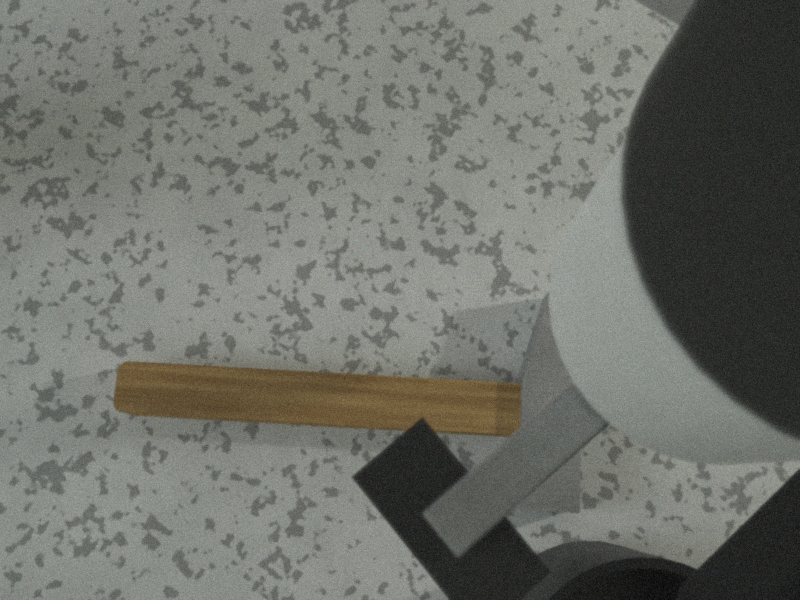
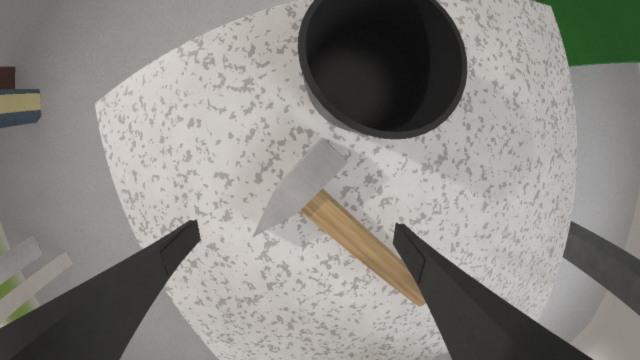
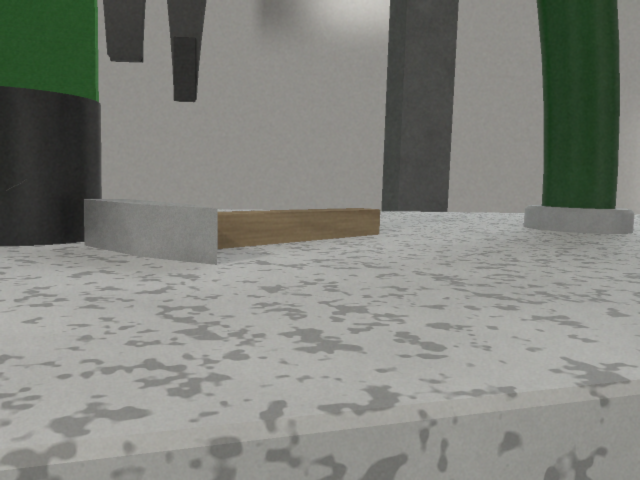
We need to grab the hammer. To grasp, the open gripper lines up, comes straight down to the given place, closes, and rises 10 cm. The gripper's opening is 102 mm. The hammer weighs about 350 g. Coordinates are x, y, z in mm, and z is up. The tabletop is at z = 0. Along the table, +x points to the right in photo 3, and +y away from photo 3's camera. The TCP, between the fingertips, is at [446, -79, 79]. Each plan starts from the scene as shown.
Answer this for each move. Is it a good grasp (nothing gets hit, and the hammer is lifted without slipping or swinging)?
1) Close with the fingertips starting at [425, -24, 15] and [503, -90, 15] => Yes.
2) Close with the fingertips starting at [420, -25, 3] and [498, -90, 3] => Yes.
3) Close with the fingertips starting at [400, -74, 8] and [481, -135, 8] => No.
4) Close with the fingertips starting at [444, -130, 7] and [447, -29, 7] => Yes.
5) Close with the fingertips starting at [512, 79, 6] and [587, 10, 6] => No.
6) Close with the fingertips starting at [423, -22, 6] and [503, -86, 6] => Yes.
